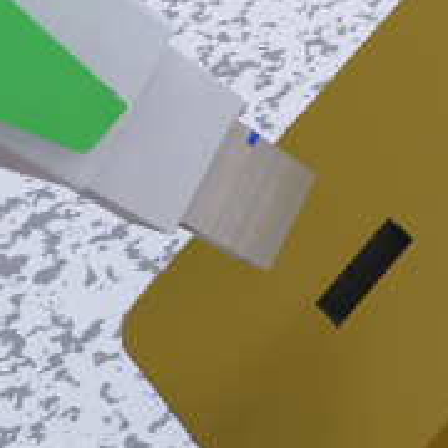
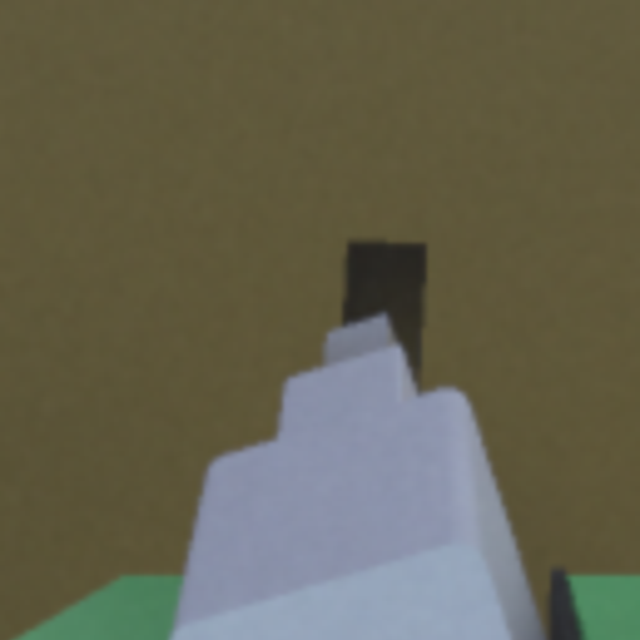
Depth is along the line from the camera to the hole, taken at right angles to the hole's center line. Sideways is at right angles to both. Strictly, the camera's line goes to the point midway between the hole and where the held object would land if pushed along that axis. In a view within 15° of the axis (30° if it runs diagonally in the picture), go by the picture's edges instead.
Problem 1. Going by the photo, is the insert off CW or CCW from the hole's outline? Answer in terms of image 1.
It's off 21° CCW.
